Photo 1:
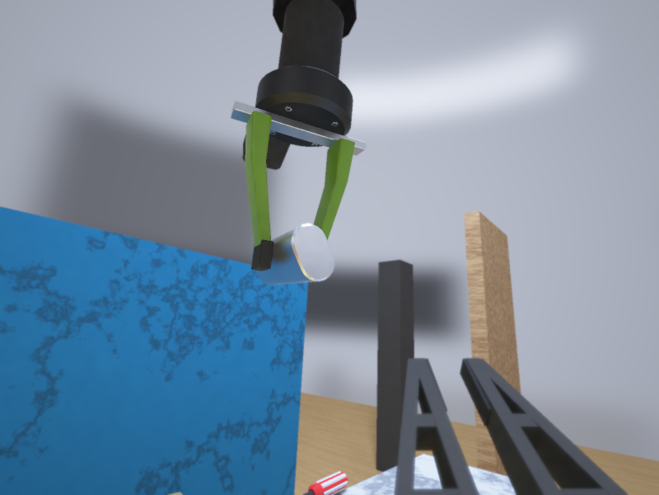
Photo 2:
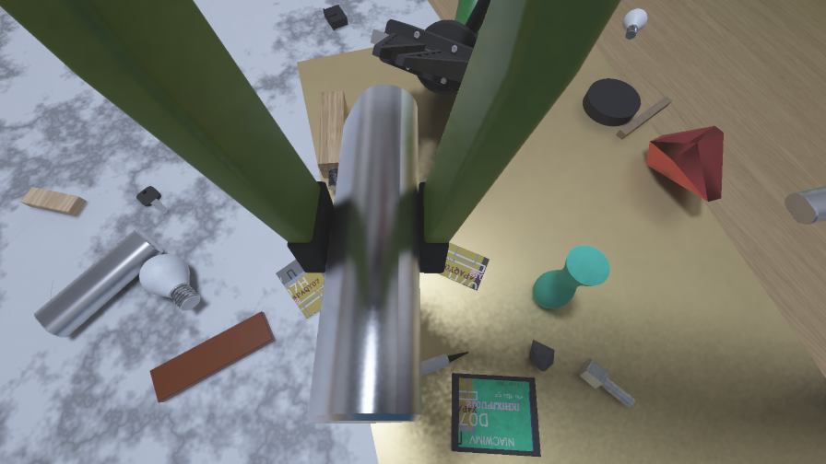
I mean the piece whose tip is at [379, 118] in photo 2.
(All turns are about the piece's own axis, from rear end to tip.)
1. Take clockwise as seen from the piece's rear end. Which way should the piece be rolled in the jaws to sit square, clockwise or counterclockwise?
counterclockwise

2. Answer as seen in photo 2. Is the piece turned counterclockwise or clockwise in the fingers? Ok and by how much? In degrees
30.7° clockwise

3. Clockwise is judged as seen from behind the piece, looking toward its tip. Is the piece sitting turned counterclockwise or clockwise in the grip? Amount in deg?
30.7° clockwise

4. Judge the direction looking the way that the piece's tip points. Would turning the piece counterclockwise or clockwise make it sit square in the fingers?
counterclockwise
